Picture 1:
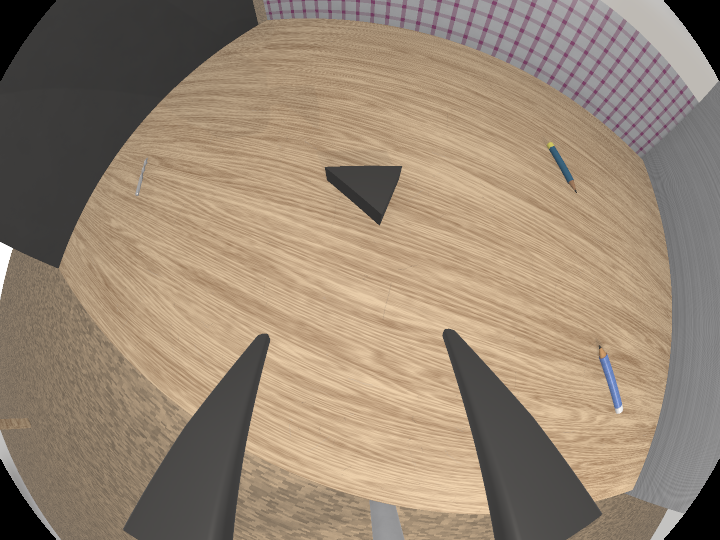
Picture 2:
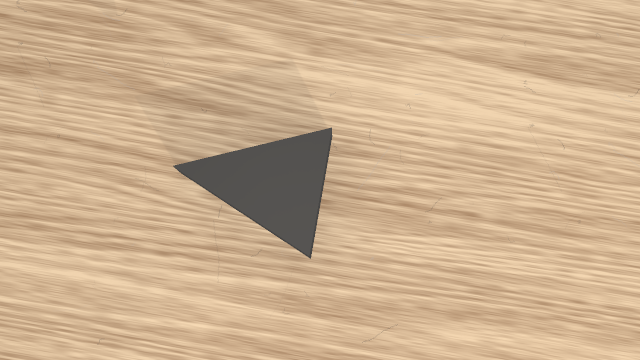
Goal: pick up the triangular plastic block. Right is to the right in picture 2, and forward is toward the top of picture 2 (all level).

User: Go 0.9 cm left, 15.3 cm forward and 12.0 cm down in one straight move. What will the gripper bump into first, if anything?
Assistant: The triangular plastic block
